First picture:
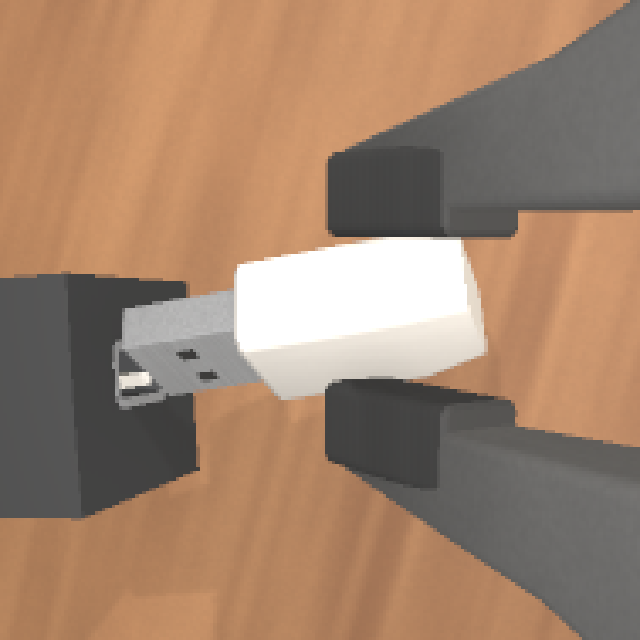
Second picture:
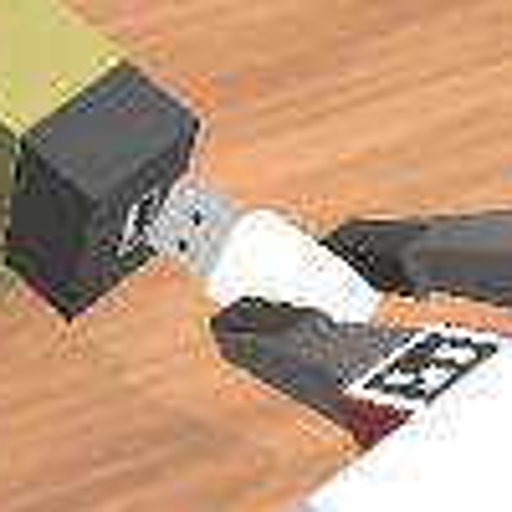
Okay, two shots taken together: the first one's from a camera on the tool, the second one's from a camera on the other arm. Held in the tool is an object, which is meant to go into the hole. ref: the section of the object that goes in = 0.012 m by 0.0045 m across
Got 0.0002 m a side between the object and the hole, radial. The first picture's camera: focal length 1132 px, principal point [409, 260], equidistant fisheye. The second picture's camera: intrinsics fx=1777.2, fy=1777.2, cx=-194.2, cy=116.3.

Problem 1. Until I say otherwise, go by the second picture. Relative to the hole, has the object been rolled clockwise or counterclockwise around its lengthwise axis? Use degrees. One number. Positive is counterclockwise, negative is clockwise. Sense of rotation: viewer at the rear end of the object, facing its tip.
-27
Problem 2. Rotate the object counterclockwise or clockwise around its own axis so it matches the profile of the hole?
Counterclockwise
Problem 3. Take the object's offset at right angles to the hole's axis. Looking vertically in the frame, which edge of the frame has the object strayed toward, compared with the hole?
The top edge
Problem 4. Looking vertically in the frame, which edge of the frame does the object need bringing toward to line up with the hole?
The bottom edge
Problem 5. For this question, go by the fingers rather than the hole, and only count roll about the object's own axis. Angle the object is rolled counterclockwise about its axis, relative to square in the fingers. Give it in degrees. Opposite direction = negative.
-30
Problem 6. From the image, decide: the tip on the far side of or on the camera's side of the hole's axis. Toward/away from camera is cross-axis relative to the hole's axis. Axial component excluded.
Camera's side
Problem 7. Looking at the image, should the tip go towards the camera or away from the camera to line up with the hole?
Away
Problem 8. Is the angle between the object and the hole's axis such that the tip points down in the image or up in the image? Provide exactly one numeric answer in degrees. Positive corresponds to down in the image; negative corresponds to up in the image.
6
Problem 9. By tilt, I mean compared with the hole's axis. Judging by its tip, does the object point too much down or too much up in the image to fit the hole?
down
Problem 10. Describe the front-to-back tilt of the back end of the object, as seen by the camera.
Leaning away from the camera
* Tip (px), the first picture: [146, 354]
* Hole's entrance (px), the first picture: [140, 371]
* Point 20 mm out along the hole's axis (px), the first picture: [323, 363]
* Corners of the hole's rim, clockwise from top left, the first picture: [117, 350], [159, 347], [162, 390], [120, 399]
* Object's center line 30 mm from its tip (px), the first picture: [436, 303]
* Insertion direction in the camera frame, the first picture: [-0.99, 0.07, 0.14]
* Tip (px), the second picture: [166, 206]
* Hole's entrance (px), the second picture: [139, 221]
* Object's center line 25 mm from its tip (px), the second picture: [304, 300]
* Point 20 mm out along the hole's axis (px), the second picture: [236, 304]
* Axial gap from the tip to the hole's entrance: 3 mm
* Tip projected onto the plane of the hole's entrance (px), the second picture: [152, 195]
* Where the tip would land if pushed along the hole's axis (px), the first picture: [120, 355]
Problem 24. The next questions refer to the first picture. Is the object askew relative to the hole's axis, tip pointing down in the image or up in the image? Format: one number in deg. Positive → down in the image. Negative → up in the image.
6
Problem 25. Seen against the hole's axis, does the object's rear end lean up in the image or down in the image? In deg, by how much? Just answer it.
Up, 6°
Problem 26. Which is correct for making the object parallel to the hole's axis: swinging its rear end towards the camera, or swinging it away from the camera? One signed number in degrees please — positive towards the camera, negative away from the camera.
-1
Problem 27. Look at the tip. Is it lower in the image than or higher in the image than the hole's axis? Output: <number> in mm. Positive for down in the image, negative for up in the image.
-2
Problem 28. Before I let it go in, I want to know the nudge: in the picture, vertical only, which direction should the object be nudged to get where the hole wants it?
Down
